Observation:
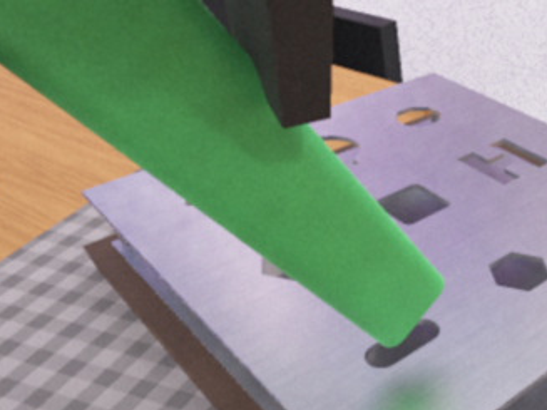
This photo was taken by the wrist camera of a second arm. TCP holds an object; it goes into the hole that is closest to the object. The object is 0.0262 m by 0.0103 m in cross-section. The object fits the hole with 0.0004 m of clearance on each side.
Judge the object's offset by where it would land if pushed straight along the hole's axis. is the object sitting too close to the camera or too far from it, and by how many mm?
too close to the camera, 4.1 mm
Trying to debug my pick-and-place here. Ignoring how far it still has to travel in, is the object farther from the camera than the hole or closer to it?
Closer
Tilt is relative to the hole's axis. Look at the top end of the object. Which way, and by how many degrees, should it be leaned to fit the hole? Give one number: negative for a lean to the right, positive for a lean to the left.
-25°
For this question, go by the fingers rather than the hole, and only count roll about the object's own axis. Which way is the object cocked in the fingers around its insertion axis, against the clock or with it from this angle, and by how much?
Against the clock, 11°
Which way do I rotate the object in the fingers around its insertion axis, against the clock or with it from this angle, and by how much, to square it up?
With the clock, 11°
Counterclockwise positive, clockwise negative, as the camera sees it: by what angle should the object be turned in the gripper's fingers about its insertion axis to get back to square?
-11°
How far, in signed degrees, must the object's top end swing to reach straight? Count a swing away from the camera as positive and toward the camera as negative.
+16°
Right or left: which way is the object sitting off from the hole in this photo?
right
